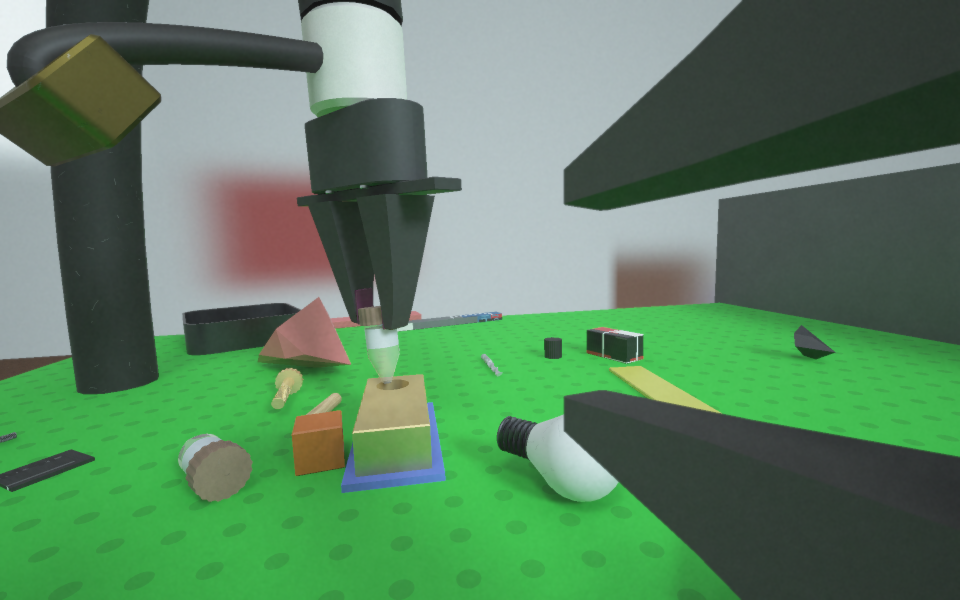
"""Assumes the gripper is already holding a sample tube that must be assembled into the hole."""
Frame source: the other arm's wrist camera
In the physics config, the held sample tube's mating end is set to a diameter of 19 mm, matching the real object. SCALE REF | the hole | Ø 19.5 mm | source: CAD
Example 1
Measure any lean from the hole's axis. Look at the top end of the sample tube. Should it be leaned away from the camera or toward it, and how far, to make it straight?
Toward the camera, 5 degrees
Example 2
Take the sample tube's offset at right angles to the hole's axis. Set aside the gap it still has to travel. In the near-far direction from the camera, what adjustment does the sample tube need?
Move it nearer the camera.
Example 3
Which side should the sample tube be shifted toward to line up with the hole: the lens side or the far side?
the lens side
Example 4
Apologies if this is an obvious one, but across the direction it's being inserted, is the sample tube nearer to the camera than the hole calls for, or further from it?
further
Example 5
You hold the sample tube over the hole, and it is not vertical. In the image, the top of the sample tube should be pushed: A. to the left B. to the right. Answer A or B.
B
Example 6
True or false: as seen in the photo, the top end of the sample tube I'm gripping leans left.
True
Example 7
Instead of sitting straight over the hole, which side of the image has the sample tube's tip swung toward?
Right
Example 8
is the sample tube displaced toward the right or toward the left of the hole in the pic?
toward the left
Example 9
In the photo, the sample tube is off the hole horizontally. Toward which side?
The left side
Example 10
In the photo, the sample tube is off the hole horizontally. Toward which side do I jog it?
The right side
